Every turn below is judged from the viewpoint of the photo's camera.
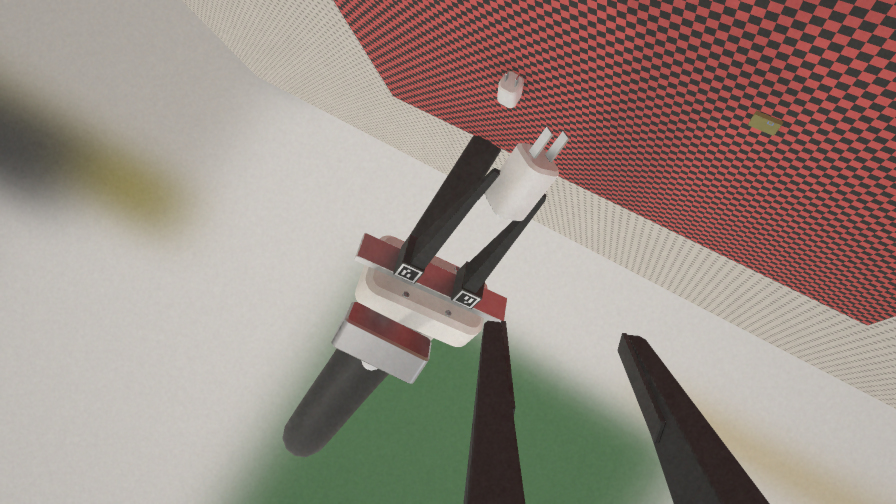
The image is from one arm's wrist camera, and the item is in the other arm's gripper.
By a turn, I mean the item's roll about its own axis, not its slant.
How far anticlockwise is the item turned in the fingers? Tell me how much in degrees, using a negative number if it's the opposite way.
28
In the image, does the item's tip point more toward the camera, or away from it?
Toward
